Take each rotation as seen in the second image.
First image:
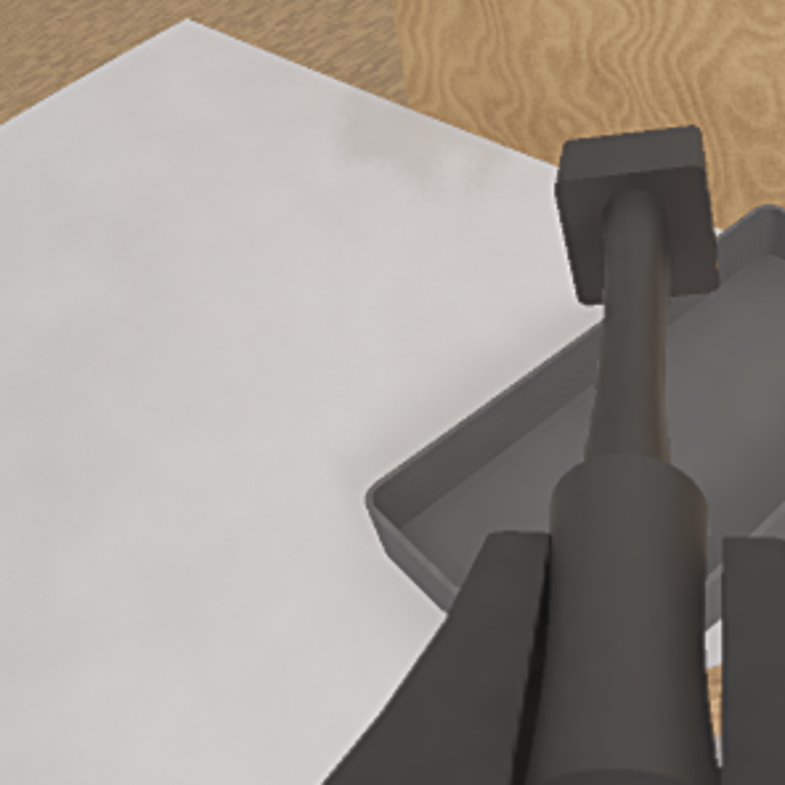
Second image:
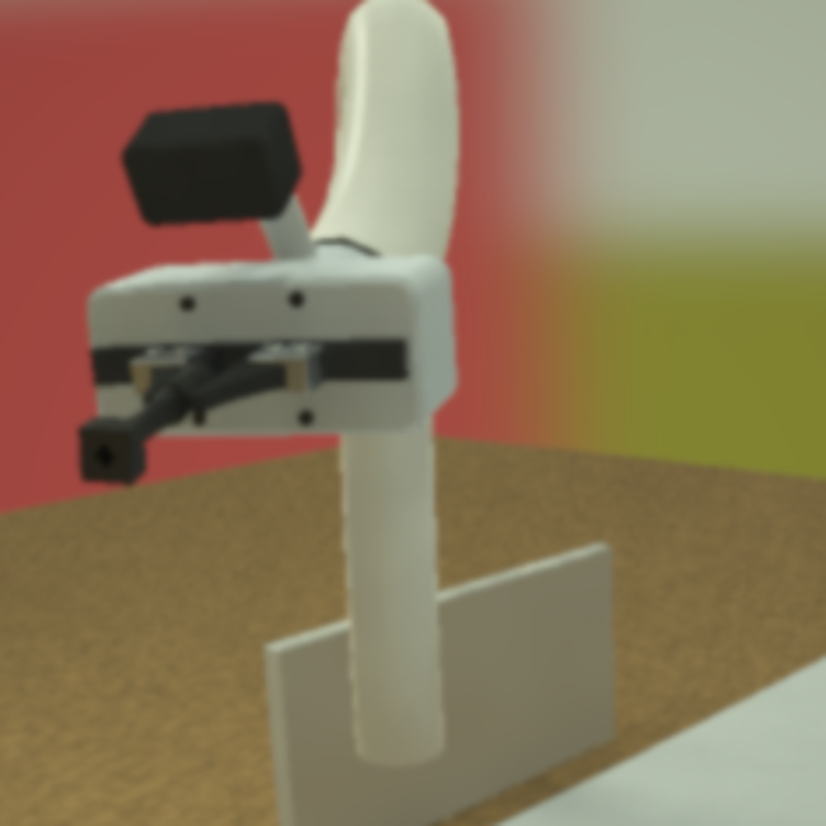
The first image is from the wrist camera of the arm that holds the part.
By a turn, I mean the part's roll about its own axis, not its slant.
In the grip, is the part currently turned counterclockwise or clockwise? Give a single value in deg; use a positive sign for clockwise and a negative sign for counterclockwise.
+6
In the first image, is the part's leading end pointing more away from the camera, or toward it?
away
